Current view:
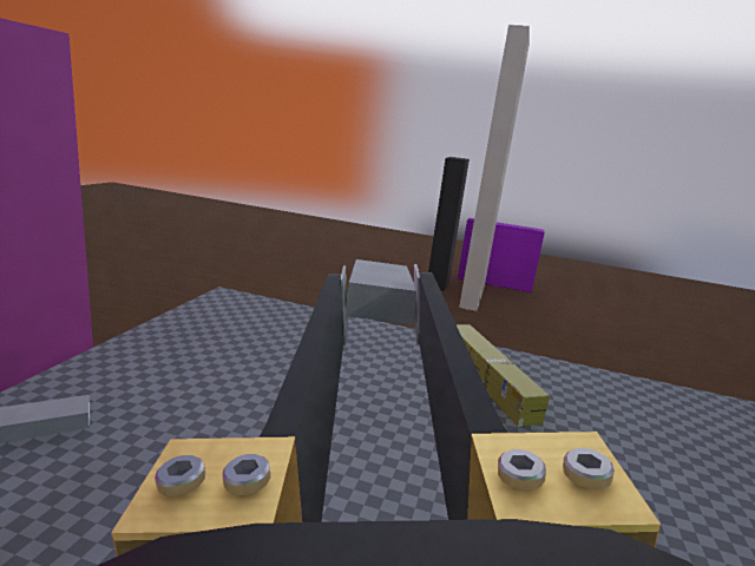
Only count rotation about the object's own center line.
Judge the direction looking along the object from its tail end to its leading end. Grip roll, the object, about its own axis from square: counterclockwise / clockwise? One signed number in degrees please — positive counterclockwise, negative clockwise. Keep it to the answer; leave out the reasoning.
-9
